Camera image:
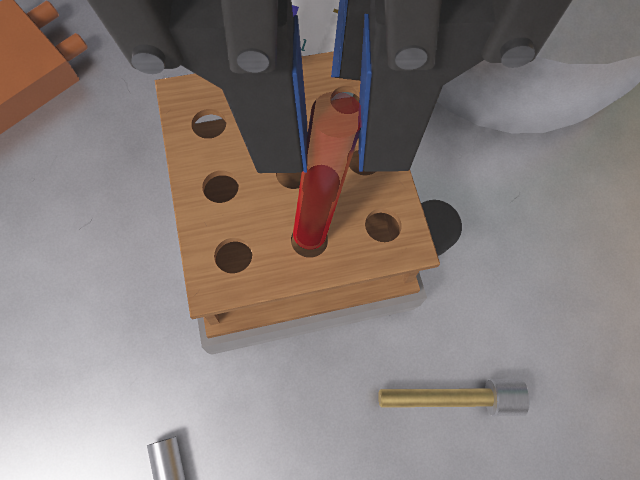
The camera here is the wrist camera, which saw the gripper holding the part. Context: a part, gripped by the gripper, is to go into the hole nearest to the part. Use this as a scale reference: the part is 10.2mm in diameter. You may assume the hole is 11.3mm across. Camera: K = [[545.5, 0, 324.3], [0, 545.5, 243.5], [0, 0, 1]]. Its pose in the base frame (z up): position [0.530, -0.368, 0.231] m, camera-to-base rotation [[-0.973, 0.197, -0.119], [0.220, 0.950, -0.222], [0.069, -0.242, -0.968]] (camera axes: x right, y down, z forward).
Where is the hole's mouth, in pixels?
(309, 239)
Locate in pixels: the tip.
(309, 234)
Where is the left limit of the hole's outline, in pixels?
(290, 239)
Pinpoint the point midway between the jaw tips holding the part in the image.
(332, 147)
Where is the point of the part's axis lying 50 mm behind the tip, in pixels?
(328, 154)
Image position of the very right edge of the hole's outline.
(328, 240)
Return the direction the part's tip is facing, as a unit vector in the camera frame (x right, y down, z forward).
[-0.11, 0.33, 0.94]
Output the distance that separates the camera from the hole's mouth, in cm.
16.6 cm
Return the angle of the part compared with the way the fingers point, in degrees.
8°
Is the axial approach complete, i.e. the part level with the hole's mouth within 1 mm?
Yes
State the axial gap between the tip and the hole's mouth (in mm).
0.5 mm
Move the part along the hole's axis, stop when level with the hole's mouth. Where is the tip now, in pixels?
(309, 235)
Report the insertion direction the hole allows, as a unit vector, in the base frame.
[0.00, 0.11, -0.99]
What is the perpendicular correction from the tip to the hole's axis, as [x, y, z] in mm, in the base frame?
[0.3, 1.5, 0.2]
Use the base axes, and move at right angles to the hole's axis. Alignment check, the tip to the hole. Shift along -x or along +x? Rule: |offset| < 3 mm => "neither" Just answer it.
neither
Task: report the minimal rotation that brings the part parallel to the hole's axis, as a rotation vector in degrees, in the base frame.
[2, 3, 0]
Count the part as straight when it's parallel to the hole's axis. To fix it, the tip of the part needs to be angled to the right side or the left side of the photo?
It needs to be angled to the right side.
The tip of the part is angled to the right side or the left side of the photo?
It is angled to the left side.
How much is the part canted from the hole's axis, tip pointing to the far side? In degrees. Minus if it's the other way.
+1
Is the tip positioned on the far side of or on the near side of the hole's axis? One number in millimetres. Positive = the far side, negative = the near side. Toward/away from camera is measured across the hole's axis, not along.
+1.6
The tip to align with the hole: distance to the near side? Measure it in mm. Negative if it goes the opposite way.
+1.6
